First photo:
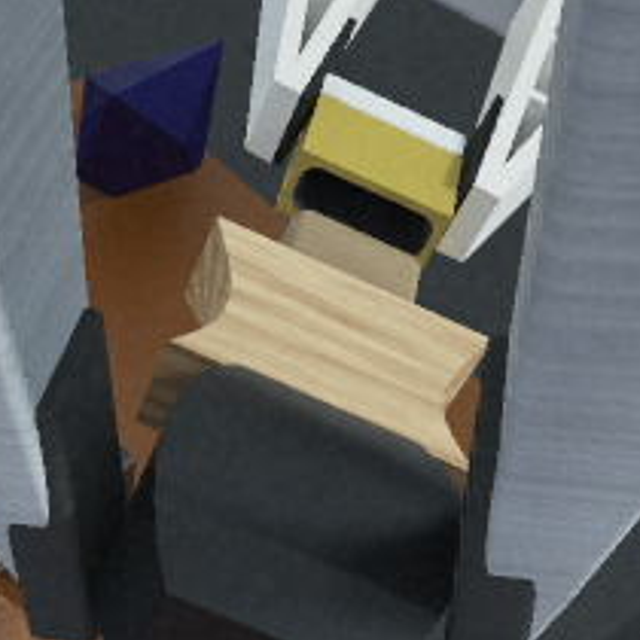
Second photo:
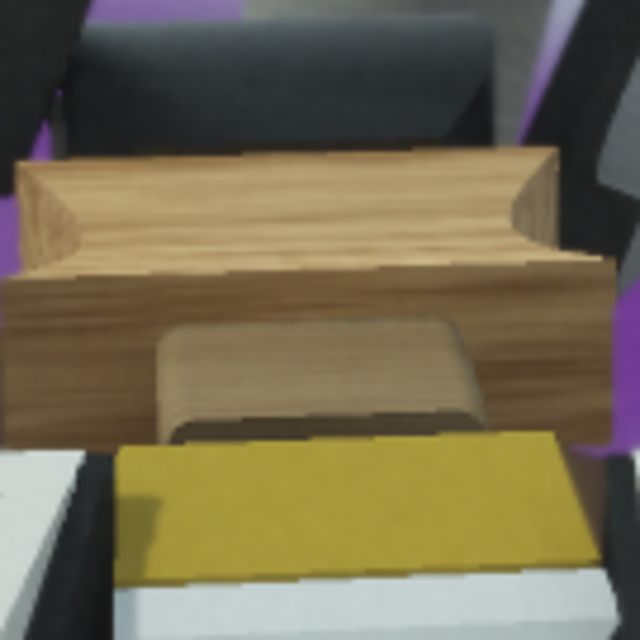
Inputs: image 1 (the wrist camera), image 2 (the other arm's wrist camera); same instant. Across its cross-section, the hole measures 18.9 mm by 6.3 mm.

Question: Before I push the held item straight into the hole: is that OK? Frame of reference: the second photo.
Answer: Yes. It's lined up and straight, so guide it straight in.

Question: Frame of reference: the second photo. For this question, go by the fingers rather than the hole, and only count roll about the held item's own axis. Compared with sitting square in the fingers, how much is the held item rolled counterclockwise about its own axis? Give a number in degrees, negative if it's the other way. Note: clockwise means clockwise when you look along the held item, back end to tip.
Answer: -23
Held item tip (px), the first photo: [353, 249]
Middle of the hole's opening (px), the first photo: [362, 213]
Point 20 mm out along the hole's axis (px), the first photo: [341, 295]
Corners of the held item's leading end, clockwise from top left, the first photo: [301, 205], [421, 260], [402, 292], [285, 239]
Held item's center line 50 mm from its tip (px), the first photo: [289, 501]
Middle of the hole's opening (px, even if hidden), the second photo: [337, 525]
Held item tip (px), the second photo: [326, 460]
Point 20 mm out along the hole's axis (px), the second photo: [315, 391]
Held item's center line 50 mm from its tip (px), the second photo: [285, 201]
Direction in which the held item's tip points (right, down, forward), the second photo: [0.10, 0.29, -0.95]
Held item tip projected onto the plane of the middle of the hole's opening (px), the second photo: [337, 525]
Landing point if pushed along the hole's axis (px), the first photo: [361, 214]

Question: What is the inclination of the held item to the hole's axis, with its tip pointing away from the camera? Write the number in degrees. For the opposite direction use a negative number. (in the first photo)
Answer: 0
